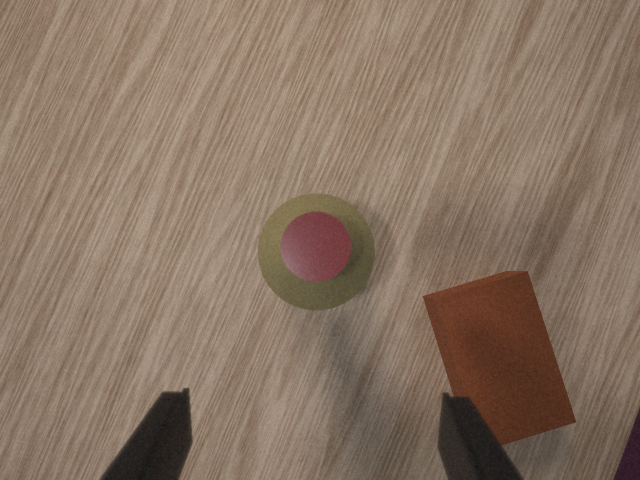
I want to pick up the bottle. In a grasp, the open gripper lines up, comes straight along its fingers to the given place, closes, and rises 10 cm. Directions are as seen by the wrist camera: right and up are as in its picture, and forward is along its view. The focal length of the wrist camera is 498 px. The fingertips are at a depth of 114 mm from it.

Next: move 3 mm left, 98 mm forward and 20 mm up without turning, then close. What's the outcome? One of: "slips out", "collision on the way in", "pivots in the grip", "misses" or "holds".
slips out

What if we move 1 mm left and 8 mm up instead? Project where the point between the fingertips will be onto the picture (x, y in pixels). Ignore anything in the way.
(310, 383)

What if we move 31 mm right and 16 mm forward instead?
(433, 395)

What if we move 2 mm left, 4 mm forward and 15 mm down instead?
(306, 473)

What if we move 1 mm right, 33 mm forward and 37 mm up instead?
(318, 252)

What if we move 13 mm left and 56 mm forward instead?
(279, 360)
